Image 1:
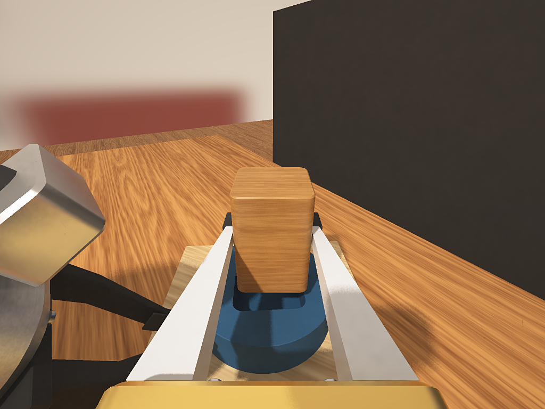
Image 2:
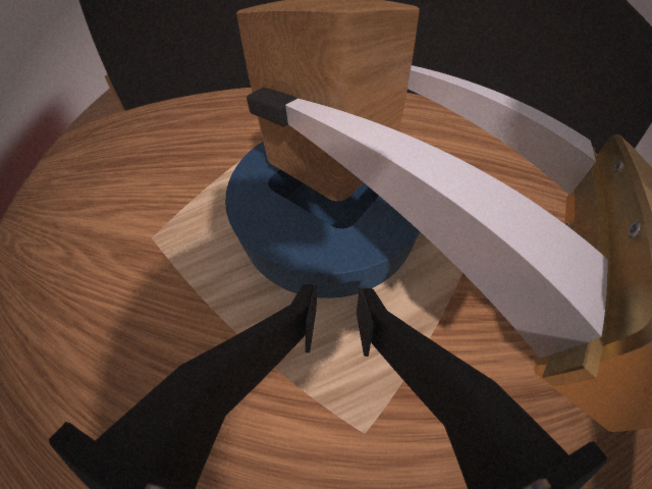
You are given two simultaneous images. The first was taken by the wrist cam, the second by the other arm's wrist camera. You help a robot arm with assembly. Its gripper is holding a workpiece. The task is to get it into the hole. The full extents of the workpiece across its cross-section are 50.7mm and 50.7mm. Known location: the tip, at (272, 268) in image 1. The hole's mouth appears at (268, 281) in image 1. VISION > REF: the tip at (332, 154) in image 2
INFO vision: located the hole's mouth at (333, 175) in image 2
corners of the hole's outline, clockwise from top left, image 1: (236, 260), (296, 258), (307, 308), (231, 311)
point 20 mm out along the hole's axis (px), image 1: (268, 262)
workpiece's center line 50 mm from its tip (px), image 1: (272, 214)
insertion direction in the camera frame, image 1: [0.00, 0.88, 0.48]
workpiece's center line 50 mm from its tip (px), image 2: (330, 61)
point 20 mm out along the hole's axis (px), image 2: (332, 145)
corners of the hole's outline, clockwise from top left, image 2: (262, 184), (324, 135), (400, 170), (345, 234)
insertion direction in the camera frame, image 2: [0.03, 0.52, 0.86]
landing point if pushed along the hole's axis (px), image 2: (332, 169)
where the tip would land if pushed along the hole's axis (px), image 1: (272, 278)
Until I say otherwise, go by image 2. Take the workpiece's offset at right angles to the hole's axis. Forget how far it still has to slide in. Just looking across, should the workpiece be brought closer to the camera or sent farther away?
closer
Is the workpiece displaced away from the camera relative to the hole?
Yes
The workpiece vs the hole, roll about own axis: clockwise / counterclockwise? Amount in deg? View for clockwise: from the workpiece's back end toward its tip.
clockwise, 3 degrees
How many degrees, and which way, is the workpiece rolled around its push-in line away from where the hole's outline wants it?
3° clockwise.
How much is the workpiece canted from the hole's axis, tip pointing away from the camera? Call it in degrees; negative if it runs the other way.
0
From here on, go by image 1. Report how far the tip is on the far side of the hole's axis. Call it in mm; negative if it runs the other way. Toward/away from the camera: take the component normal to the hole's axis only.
+3.3
